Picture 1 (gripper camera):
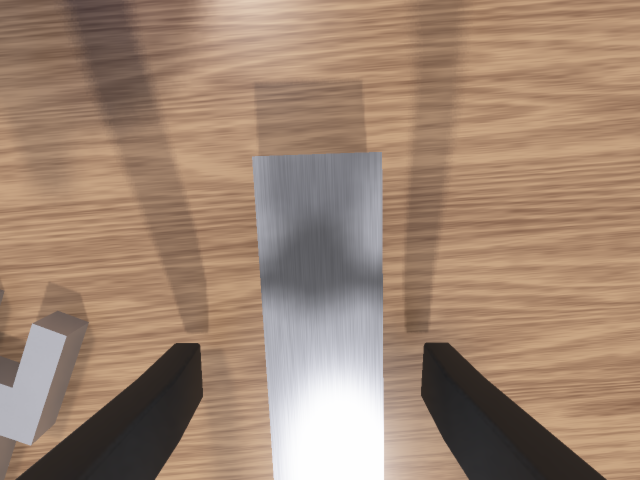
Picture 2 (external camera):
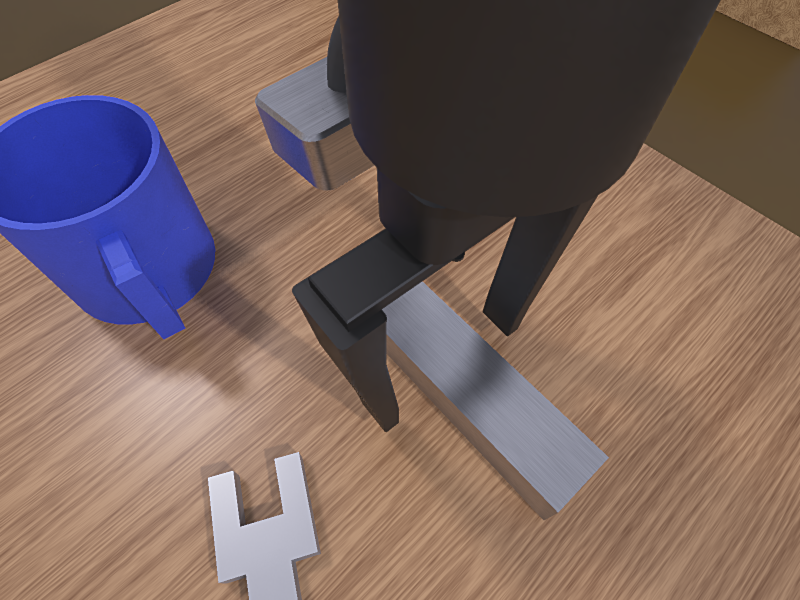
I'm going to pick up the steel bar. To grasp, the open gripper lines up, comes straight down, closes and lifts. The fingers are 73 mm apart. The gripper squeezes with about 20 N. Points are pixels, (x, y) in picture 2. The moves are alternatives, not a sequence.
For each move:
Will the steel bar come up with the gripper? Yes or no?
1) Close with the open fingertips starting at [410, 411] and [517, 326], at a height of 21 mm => Yes
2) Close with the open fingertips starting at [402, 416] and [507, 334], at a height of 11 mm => Yes
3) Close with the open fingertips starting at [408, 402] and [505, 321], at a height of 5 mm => Yes
